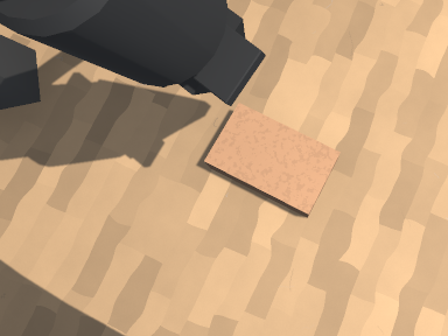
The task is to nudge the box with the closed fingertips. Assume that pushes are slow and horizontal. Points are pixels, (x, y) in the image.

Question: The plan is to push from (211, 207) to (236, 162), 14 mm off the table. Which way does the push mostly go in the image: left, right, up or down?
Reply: up

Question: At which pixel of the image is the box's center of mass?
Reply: (273, 160)

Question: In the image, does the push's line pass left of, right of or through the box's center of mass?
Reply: Left of it

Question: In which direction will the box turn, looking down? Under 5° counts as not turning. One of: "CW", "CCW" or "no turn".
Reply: CW
